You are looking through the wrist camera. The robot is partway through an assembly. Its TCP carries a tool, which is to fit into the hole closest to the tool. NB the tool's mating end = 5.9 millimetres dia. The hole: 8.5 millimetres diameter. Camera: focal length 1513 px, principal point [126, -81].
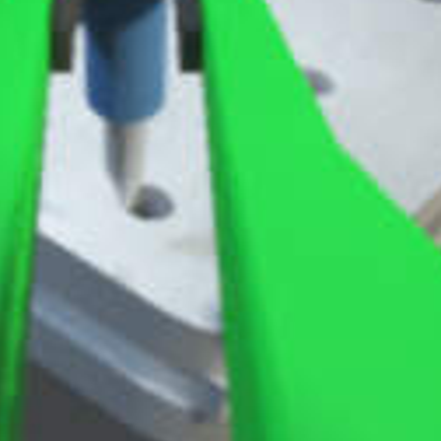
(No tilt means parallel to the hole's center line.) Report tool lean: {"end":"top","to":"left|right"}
{"end":"top","to":"left"}

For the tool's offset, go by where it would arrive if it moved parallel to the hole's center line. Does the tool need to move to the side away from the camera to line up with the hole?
Yes

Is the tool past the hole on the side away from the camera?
No

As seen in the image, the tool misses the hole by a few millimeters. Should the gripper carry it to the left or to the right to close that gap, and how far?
To the right, 2.4 mm

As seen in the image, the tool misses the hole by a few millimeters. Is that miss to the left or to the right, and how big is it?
To the left, 2.4 mm

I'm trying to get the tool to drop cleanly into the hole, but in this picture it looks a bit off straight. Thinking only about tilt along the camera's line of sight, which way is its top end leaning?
Toward the camera

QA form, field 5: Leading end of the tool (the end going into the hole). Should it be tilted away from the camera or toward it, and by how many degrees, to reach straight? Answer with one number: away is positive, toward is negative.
-13°

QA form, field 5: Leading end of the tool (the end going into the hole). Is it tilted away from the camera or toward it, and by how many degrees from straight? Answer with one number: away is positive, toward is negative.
13°
